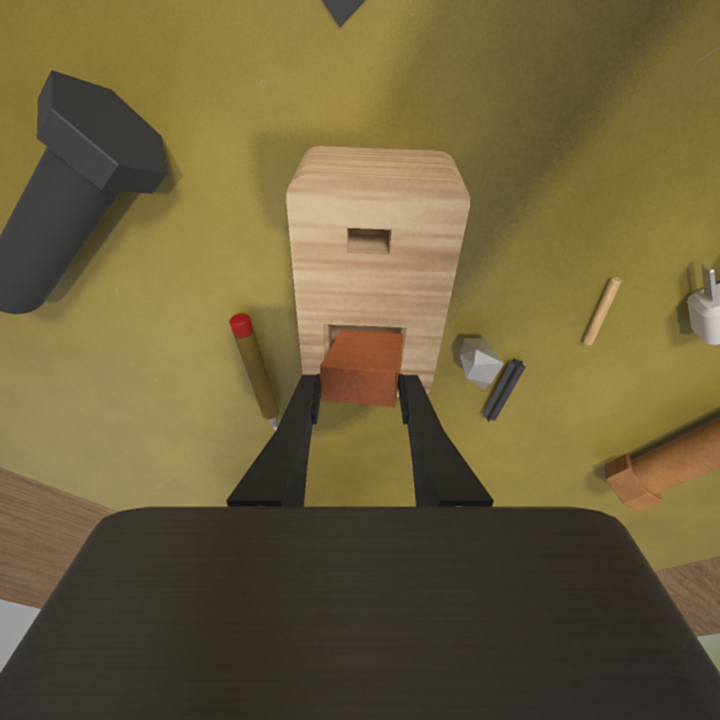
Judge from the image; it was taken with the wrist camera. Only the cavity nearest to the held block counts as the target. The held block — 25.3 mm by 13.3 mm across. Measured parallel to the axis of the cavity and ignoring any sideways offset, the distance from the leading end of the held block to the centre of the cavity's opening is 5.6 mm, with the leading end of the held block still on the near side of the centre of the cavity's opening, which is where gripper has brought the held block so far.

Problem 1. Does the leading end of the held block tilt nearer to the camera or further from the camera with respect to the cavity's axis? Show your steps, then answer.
If it were straight, the held block would be seen about 40° from end-on
It's seen about 22° from end-on
Its rear end leans 40 - 22 = 18° nearer to the camera, so its leading end points further from the camera
Final answer: further

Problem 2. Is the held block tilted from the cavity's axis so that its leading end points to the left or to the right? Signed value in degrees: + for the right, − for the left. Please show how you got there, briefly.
Leading end at (371, 346)
30 mm back along its center line: (360, 377)
If it were straight, that would be at (370, 400)
The difference has a component of 10.7 px to the left
At about 2.84 px/mm, that's 10.7 / 2.84 = 3.8 mm
Its rear end leans asin(3.8 / 30) = 7° that way, so its leading end points to the right
Final answer: 7

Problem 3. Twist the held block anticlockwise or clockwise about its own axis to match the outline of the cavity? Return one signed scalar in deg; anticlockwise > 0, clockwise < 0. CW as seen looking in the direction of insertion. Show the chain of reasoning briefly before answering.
Across its leading end, its midline runs from (342, 344) to (401, 348)
Matched to the cavity, that would run from (342, 343) to (401, 350)
So it's rolled about 3° anticlockwise
Final answer: -3

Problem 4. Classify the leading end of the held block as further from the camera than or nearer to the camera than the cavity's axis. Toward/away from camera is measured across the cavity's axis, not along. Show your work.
Leading end at (371, 346), cavity at (363, 346)
Gap along the axis ≈ 5.6 mm
Pushed straight in, it lands at (372, 338)
Its miss has a component of 8.7 px nearer to the camera
Scale that way ≈ 1.8 px/mm
Offset = 8.7 / 1.8 = 4.8 mm
Final answer: nearer

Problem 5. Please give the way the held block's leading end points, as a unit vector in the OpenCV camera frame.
[0.16, -0.39, 0.91]

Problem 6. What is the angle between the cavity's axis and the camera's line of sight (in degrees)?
40 degrees
